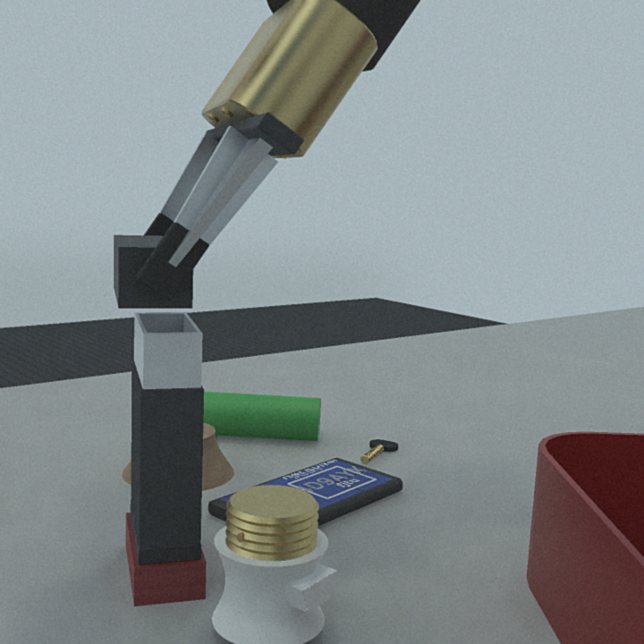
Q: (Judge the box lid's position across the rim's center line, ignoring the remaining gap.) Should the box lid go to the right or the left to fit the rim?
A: It should go to the right.
